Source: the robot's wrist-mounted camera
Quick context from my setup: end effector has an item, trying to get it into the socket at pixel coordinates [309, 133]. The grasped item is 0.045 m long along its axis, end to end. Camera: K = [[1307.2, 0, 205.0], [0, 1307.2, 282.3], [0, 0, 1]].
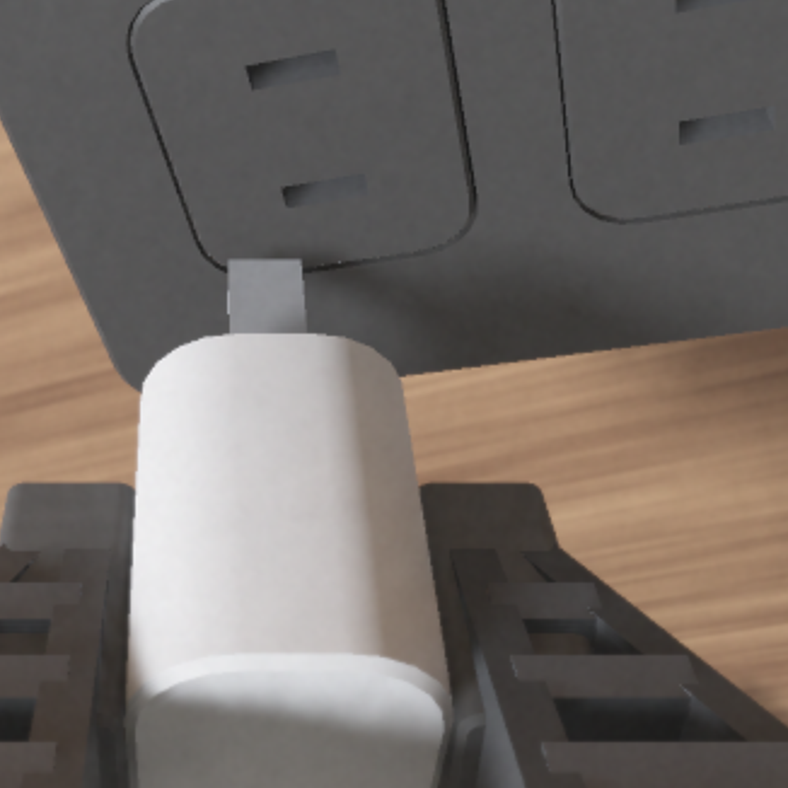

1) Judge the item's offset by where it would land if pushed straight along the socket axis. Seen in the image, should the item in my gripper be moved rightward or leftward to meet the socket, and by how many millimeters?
Rightward, 3.6 mm
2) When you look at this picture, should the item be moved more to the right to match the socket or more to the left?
right
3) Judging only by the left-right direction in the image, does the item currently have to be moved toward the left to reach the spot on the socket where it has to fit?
No
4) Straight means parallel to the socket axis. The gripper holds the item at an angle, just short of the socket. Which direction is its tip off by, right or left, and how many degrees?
Left, 4 degrees
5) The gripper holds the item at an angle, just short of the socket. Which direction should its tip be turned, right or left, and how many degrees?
Right, 4 degrees
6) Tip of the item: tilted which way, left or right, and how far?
4° to the left
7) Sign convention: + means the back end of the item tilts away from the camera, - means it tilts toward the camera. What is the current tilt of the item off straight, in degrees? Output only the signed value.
-3
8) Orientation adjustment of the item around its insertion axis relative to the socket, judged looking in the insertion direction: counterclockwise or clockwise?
counterclockwise
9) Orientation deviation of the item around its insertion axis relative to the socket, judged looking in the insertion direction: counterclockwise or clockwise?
clockwise
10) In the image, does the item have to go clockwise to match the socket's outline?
No.
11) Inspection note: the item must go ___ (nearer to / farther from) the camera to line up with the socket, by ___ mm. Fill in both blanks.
Nearer to, 18.8 mm
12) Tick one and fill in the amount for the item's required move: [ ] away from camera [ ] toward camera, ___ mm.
Toward camera, 18.8 mm
